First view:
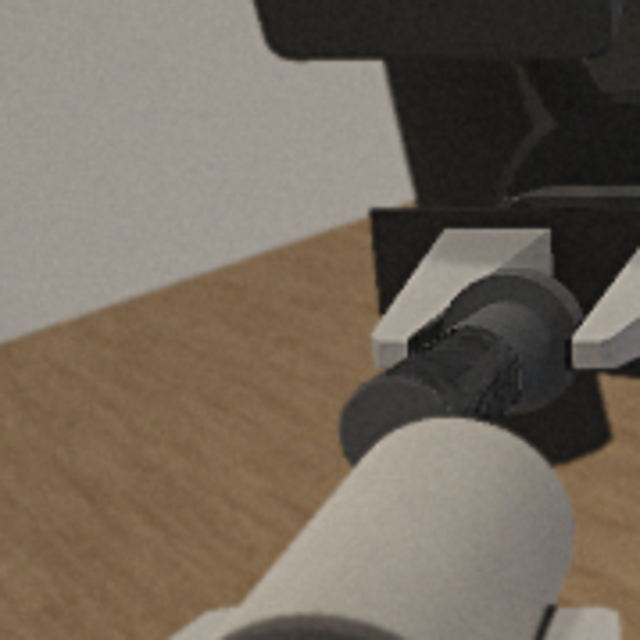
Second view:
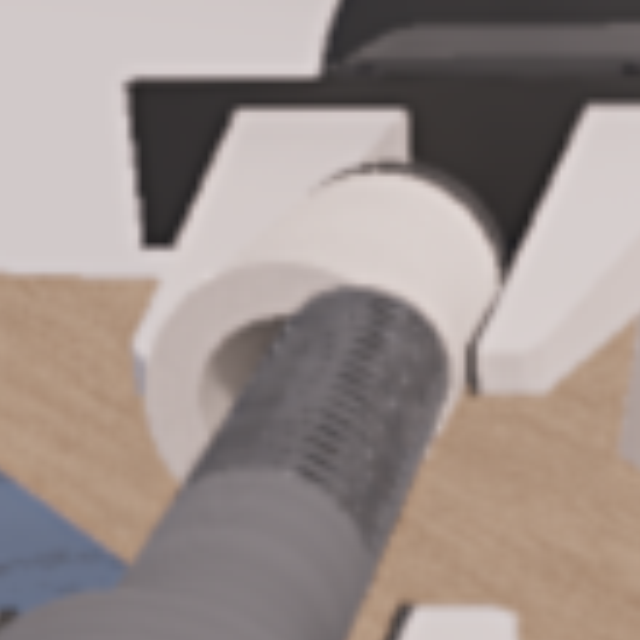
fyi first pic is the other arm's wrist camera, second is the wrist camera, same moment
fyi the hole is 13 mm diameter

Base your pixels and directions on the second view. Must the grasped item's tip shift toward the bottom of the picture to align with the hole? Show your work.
Tip at (366, 365), hole at (289, 402)
Gap along the axis ≈ 9.2 mm
Pushed straight in, it lands at (390, 331)
Its miss has a component of 70.9 px toward the top of the picture
Scale that way ≈ 13.55 px/mm
Offset = 70.9 / 13.55 = 5.2 mm
Answer: Yes
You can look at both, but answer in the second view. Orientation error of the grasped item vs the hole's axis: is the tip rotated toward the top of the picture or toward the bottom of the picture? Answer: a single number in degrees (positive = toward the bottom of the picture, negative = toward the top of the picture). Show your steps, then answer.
Tip at (366, 365)
30 mm back along its center line: (261, 565)
If it were straight, that would be at (259, 509)
The difference has a component of 56.7 px toward the bottom of the picture
At about 17.62 px/mm, that's 56.7 / 17.62 = 3.2 mm
Its rear end leans asin(3.2 / 30) = 6° that way, so its tip points toward the top of the picture
Answer: -6
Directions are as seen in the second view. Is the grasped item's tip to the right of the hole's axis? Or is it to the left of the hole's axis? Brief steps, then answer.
Tip at (366, 365), hole at (289, 402)
Gap along the axis ≈ 9.2 mm
Pushed straight in, it lands at (390, 331)
Its miss has a component of 106.6 px to the right
Scale that way ≈ 14.02 px/mm
Offset = 106.6 / 14.02 = 7.6 mm
Answer: Right
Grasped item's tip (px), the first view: (397, 437)
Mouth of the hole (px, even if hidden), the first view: (461, 525)
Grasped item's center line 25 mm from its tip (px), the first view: (461, 384)
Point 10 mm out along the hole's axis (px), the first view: (484, 484)
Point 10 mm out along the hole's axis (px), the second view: (255, 443)
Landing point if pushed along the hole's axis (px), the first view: (369, 472)
